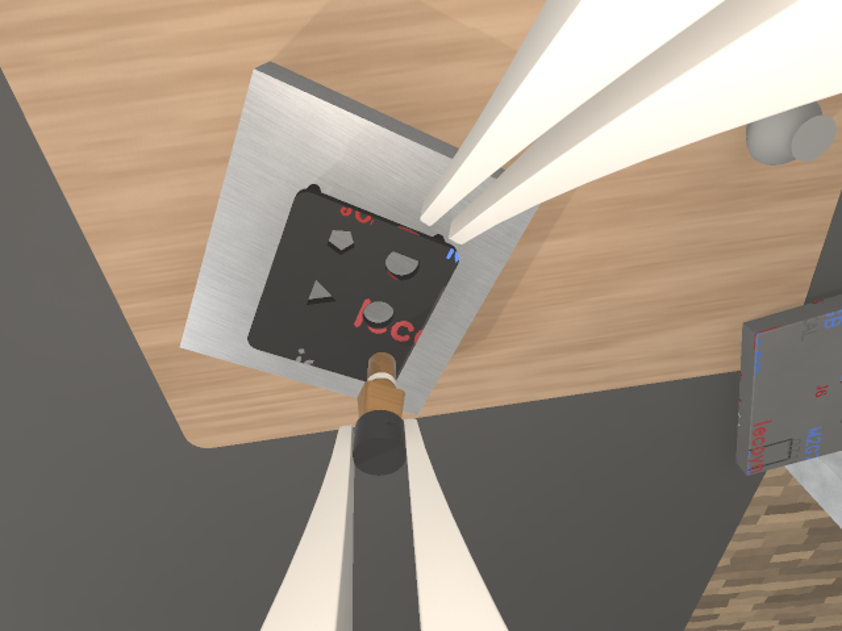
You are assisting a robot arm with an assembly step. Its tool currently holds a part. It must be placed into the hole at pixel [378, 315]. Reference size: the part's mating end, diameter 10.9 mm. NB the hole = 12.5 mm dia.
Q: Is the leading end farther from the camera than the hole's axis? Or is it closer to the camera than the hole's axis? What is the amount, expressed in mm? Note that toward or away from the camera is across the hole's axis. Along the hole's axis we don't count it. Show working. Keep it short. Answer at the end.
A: Leading end at (382, 362), hole at (378, 315)
Gap along the axis ≈ 8.8 mm
Pushed straight in, it lands at (381, 350)
Its miss has a component of 34.8 px farther from the camera
Scale that way ≈ 2.06 px/mm
Offset = 34.8 / 2.06 = 16.9 mm
Final answer: 16.9 mm farther
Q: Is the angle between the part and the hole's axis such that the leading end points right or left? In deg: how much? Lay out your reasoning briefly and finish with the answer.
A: Leading end at (382, 362)
30 mm back along its center line: (380, 414)
If it were straight, that would be at (383, 413)
The difference has a component of 3.3 px left
At about 2.87 px/mm, that's 3.3 / 2.87 = 1.1 mm
Its tail end leans asin(1.1 / 30) = 2° that way, so its leading end points right
Final answer: 2° right
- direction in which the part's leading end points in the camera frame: [-0.05, -0.52, 0.86]
